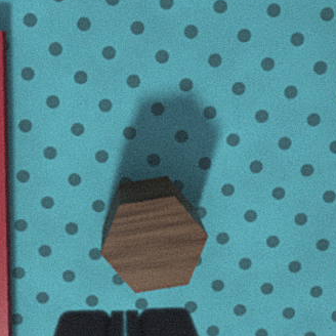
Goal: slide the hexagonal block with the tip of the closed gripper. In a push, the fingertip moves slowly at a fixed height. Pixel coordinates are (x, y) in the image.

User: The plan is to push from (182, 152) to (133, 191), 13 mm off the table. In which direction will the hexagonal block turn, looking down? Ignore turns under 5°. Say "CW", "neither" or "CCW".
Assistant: CCW
